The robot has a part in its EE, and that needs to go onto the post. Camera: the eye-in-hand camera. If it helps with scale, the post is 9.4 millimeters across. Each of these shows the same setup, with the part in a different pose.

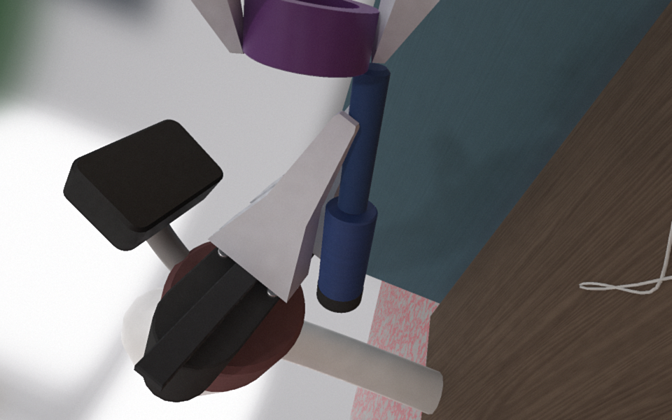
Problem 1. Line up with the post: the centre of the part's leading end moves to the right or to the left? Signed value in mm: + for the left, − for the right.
-16.5
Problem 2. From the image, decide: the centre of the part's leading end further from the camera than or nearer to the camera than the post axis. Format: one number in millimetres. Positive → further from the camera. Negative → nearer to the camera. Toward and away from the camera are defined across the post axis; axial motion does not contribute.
-3.9
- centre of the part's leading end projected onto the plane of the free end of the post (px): x=306, y=63

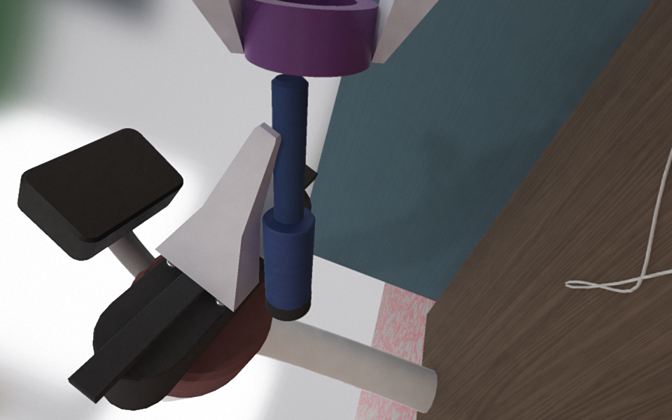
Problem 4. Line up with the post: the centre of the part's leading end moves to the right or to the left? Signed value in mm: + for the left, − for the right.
4.4
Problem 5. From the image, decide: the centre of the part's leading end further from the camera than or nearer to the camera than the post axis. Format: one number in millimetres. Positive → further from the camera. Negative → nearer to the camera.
-1.4
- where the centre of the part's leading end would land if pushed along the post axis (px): x=307, y=80

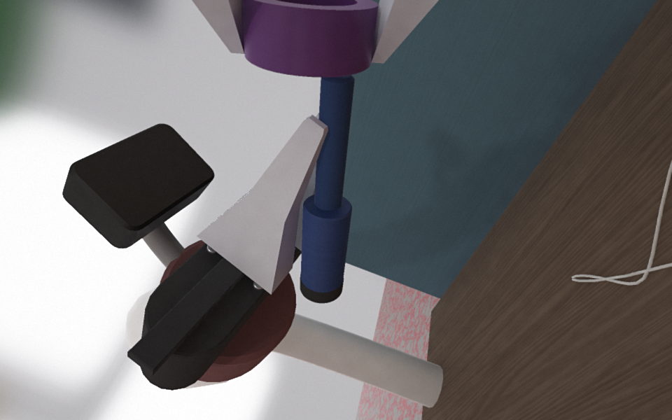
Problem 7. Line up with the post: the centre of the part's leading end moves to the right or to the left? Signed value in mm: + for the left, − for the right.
-7.8
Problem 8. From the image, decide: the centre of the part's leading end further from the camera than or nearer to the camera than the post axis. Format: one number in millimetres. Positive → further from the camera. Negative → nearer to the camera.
-10.8
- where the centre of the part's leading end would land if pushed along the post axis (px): x=307, y=84

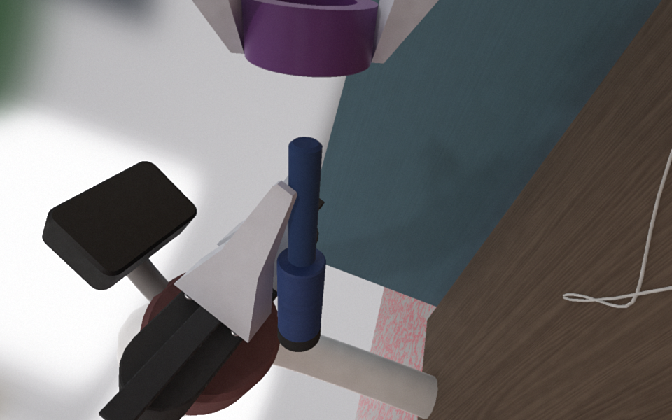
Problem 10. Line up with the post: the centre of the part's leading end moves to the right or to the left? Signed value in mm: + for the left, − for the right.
0.0
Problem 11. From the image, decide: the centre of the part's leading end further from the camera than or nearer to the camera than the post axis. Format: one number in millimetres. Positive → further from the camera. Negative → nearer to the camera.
0.0
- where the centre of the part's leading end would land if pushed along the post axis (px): x=305, y=142

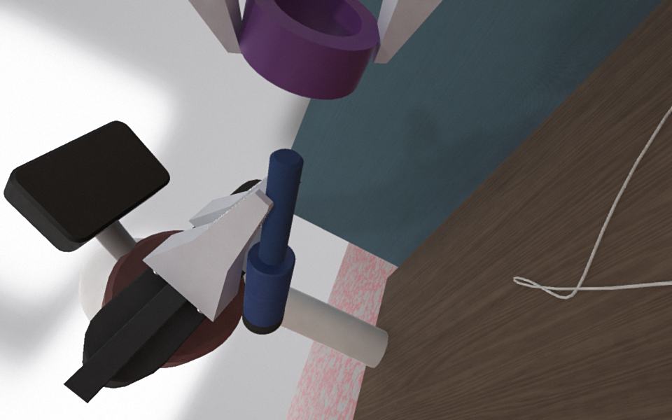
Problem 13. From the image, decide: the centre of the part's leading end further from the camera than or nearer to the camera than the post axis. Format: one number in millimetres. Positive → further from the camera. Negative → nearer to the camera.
6.8
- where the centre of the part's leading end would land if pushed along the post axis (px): x=288, y=142

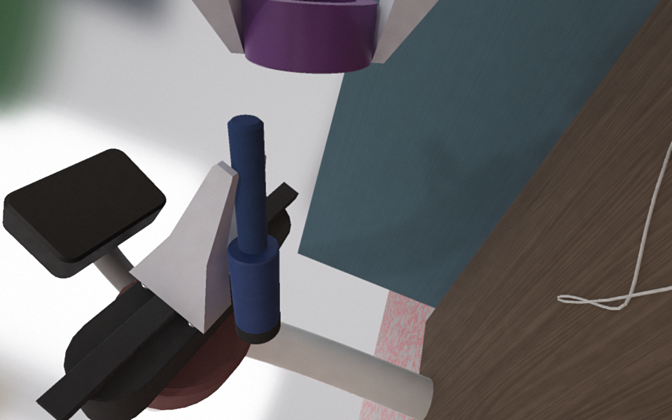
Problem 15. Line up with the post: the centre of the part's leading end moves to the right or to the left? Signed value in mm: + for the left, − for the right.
16.0
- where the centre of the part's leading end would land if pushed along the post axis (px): x=306, y=122

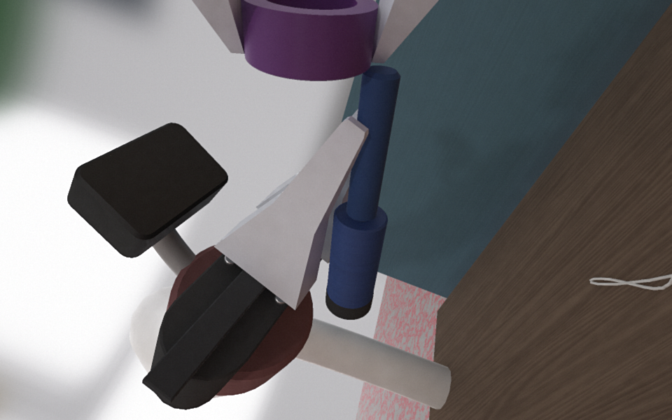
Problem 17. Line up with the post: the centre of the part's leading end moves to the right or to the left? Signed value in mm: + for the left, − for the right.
-18.0
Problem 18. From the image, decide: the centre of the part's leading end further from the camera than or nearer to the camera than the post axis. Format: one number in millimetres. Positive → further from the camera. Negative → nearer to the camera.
0.6
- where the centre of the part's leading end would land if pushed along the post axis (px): x=308, y=62
